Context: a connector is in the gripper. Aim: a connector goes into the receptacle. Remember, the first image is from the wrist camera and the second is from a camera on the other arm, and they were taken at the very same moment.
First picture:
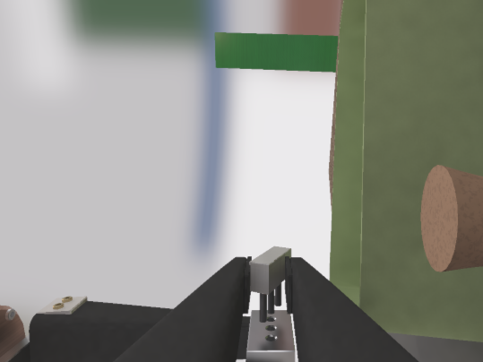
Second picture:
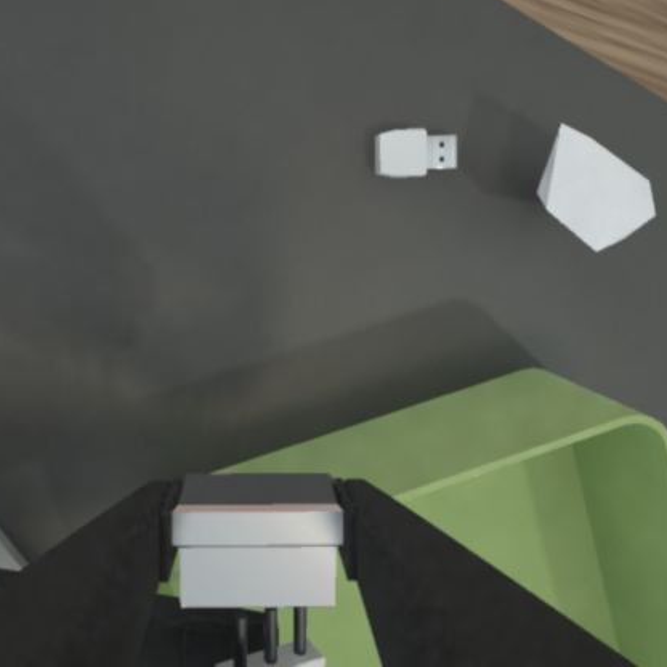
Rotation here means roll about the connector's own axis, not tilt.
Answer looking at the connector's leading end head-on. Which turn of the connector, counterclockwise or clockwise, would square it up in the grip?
clockwise
